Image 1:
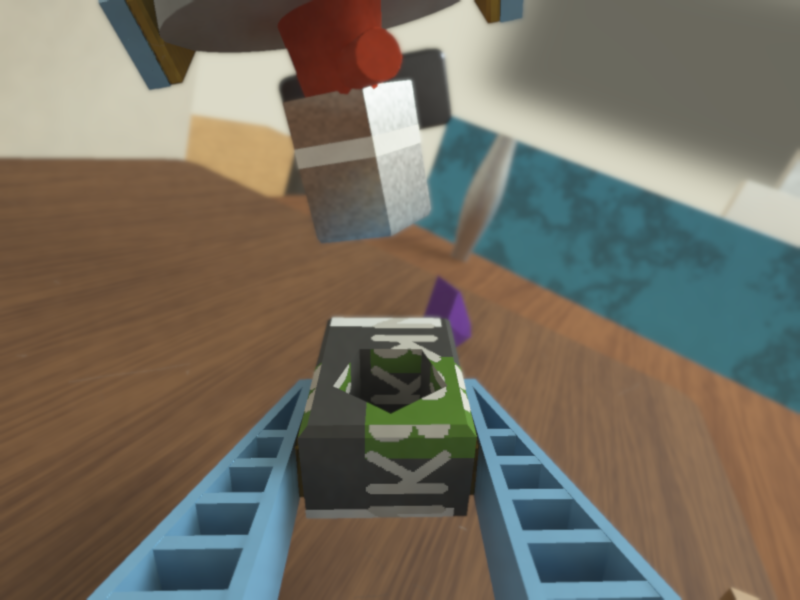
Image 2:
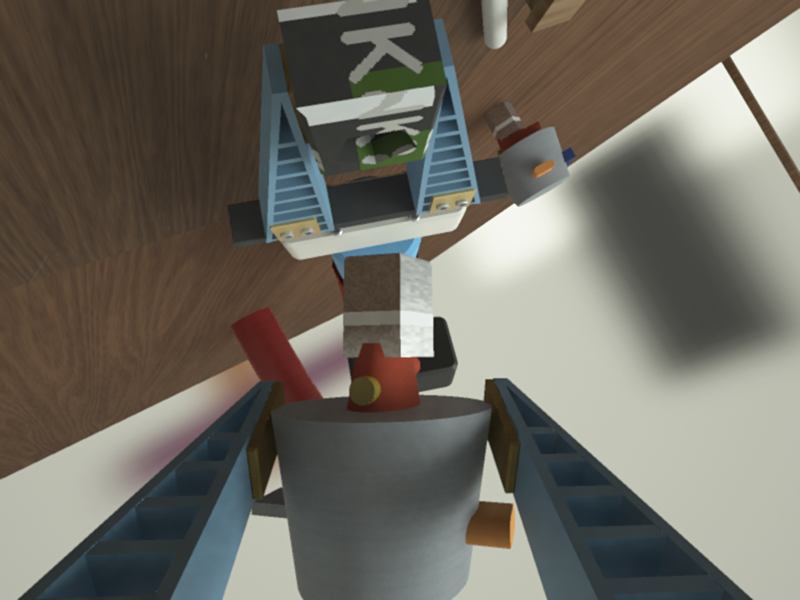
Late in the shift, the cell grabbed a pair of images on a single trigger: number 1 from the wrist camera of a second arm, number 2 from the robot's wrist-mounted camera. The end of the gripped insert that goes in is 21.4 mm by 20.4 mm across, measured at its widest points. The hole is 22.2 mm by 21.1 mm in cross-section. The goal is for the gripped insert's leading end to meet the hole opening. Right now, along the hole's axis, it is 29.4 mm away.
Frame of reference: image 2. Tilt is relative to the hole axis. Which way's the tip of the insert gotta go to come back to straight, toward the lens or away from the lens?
Toward
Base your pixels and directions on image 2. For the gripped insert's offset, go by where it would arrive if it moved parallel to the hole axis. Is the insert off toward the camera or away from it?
toward
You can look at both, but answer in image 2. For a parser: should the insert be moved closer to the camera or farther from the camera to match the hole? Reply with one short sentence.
It should be moved farther from the camera.
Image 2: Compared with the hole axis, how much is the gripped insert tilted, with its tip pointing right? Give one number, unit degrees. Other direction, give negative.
11
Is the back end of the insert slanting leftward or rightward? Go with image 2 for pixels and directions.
It slants leftward.
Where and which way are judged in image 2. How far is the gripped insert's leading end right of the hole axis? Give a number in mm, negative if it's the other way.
-3.4
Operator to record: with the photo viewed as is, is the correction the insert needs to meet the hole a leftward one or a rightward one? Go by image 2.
Rightward
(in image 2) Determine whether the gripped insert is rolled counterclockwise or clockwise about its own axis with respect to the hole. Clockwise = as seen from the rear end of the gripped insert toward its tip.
Counterclockwise
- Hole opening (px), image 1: (390, 374)
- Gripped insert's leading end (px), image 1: (371, 225)
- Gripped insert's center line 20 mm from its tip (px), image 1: (347, 109)
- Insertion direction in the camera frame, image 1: [-0.03, 0.90, 0.45]
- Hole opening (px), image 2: (376, 148)
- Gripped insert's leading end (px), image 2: (385, 261)
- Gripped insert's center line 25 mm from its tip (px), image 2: (385, 367)
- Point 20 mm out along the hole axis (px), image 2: (391, 225)
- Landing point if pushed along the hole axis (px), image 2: (361, 143)
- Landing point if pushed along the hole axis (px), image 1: (373, 359)
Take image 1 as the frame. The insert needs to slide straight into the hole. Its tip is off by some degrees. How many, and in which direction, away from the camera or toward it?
4 degrees, toward the camera.
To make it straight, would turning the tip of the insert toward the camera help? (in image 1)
No
